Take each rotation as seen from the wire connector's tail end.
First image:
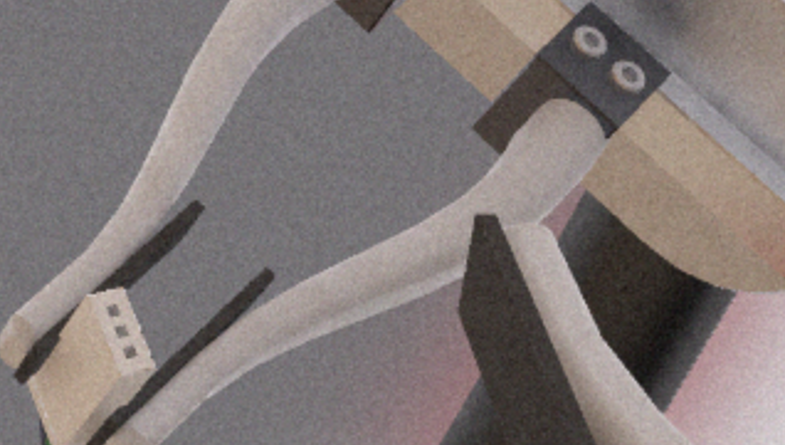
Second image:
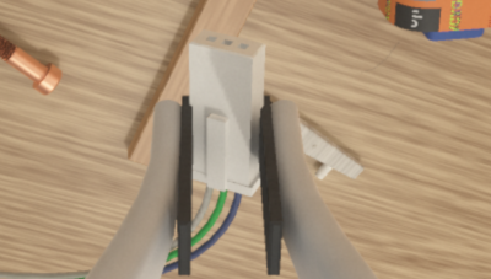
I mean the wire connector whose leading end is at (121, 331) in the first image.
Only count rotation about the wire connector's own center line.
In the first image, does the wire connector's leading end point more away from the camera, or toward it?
toward
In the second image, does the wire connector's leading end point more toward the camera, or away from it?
toward
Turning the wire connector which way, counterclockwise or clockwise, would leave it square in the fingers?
clockwise
